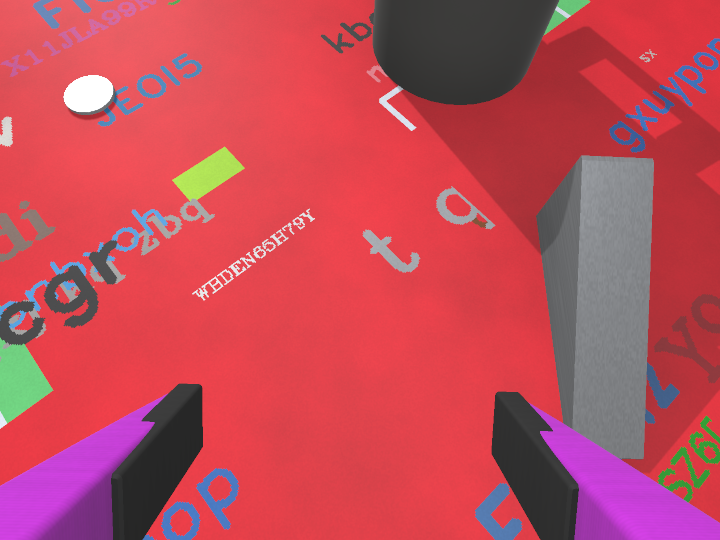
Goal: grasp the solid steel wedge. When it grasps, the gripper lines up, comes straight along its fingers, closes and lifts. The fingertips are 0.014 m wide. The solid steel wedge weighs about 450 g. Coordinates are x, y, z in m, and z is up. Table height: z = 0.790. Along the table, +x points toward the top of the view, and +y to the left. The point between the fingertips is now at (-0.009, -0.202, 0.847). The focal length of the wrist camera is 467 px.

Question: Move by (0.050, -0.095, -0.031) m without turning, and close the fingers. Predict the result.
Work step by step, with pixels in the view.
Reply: Open fingertips: (517, 277) and (716, 283)
Their height above the table: 0.025 m
Way in: clear.
The fingers overlap it by 0.002 m from their tips.
Width at the pads: 0.025 m
Once gripped, the pads press on it head-on.
Weight: about 450 g
Center of mass: (594, 278)
The pads can hold that.
Answer: It's held firmly, and lifts cleanly.
